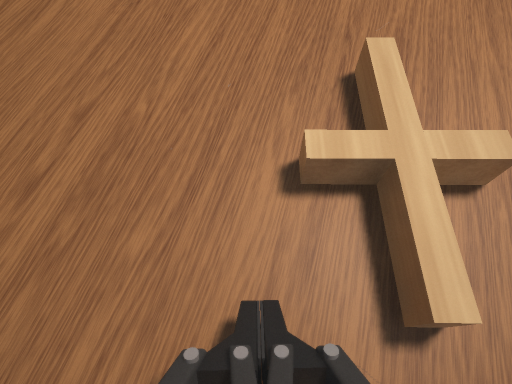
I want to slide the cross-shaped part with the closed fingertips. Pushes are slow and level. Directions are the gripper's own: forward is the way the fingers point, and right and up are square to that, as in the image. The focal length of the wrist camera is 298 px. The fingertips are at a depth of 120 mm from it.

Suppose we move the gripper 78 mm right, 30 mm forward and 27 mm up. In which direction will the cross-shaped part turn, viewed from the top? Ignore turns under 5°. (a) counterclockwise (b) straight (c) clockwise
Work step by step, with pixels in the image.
The push goes from [260, 321] to [425, 222].
In the image, it goes mostly right.
The center of mass is at [398, 158]. Projected to the push's height, it's at [395, 162].
The push's line passes below the center of mass.
Pushing right, below the center of mass, turns it counterclockwise.
Answer: a
